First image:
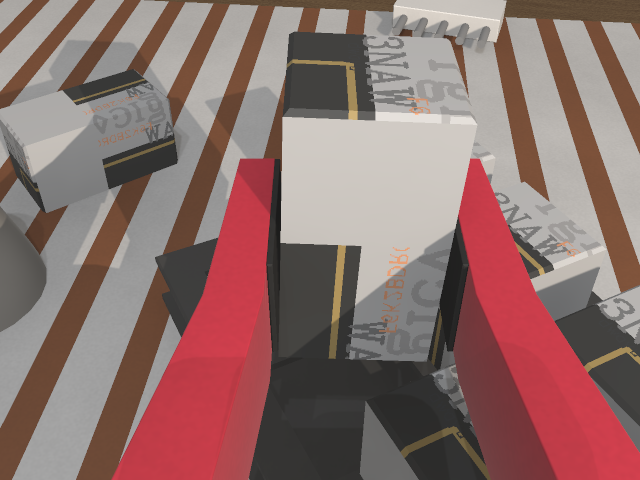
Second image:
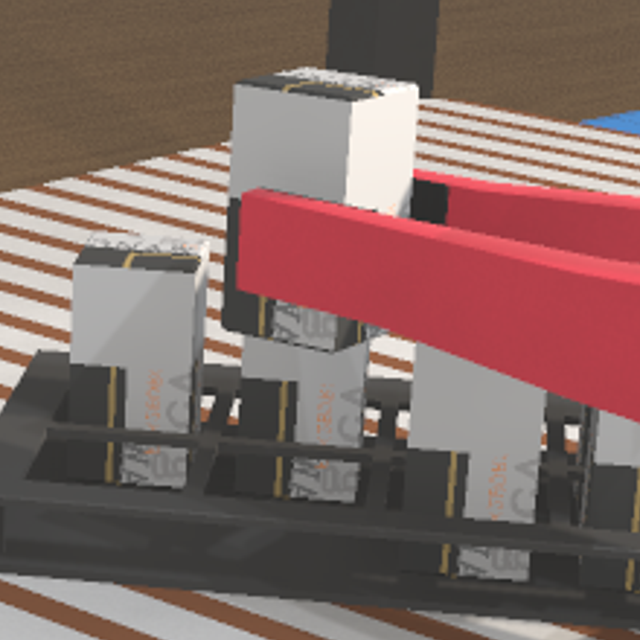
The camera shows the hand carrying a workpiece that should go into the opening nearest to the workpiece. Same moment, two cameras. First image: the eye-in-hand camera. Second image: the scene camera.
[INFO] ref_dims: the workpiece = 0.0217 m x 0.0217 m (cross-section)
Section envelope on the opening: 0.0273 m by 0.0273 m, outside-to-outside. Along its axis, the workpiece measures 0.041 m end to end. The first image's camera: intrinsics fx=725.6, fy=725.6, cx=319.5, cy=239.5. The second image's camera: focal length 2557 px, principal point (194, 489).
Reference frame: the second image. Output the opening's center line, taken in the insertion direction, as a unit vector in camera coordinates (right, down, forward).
[-0.05, 0.94, 0.35]

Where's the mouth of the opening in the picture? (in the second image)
(289, 474)

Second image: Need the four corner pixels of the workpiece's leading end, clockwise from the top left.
(226, 331), (290, 309), (394, 331), (332, 353)

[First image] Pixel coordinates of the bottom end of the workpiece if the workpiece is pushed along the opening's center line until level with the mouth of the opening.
(344, 411)

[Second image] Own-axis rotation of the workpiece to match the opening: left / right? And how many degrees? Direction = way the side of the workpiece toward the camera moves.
Right, 27 degrees

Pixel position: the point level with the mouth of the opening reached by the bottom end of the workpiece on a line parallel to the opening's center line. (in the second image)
(300, 482)

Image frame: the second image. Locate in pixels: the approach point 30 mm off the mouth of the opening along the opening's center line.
(300, 305)

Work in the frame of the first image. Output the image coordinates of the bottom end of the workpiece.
(350, 309)

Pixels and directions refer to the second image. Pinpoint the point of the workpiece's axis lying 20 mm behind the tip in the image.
(319, 212)

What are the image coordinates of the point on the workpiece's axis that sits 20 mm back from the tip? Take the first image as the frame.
(360, 209)

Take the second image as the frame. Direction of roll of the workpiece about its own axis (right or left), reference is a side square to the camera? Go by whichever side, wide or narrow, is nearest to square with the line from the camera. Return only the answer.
Left

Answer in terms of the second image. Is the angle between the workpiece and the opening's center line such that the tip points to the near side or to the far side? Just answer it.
Near side

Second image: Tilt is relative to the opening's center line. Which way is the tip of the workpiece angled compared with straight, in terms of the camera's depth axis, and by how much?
Toward the camera, 2°

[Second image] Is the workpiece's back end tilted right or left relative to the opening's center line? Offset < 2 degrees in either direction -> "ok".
ok

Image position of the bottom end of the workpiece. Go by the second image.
(310, 331)

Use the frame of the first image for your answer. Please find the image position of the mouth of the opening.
(356, 395)

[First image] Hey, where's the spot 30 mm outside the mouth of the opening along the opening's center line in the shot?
(363, 278)

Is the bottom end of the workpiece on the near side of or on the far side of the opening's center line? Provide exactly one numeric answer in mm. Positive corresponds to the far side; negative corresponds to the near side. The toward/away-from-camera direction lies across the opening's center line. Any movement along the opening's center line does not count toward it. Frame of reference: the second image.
-4

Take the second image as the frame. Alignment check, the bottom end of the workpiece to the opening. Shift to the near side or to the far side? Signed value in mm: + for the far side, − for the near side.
4

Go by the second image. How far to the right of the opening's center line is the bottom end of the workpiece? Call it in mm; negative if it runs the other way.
2

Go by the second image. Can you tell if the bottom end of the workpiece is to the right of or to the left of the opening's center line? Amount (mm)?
Right, 2 mm
